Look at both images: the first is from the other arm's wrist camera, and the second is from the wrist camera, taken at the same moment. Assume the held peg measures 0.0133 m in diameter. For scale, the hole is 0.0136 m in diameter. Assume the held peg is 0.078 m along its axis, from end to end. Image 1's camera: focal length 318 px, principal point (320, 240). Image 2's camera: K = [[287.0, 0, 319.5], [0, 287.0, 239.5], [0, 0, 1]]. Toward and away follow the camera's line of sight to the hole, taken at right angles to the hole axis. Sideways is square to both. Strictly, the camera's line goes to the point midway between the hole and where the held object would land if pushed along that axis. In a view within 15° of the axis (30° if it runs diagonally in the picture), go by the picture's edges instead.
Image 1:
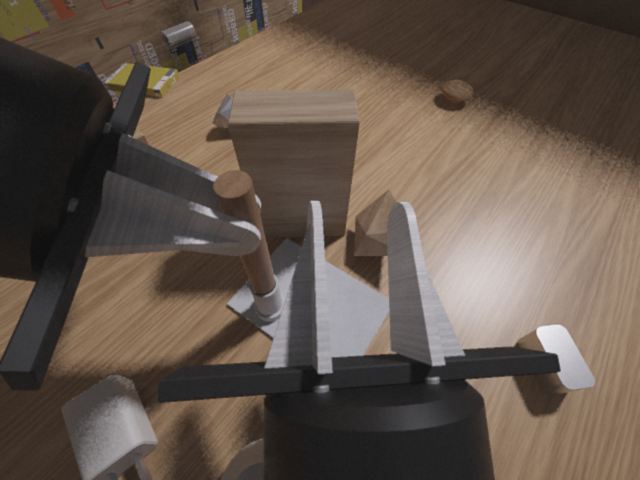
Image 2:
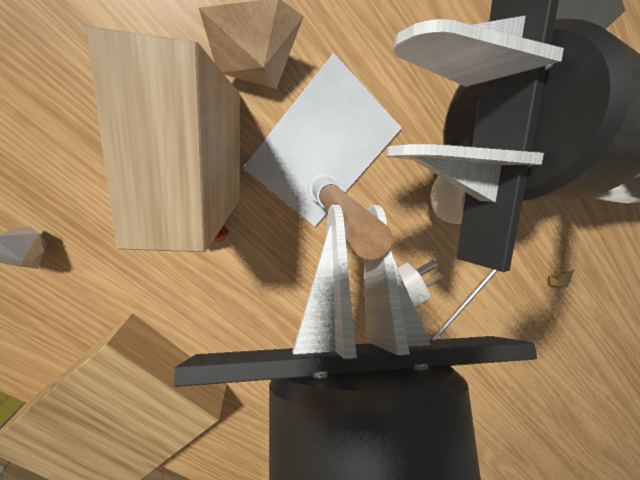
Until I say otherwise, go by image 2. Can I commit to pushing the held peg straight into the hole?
Yes. It's lined up and straight, so push it straight in.
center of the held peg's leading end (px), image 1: (263, 282)
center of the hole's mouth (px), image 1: (263, 283)
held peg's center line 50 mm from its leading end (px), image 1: (247, 230)
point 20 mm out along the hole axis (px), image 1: (258, 266)
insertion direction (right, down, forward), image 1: [-0.01, 0.56, 0.83]
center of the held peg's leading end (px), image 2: (331, 196)
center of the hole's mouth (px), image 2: (330, 195)
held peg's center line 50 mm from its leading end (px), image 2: (351, 218)
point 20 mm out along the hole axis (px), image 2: (337, 202)
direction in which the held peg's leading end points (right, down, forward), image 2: [-0.13, -0.32, 0.94]
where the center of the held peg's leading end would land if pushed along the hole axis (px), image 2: (330, 196)
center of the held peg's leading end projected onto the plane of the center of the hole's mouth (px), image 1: (263, 283)
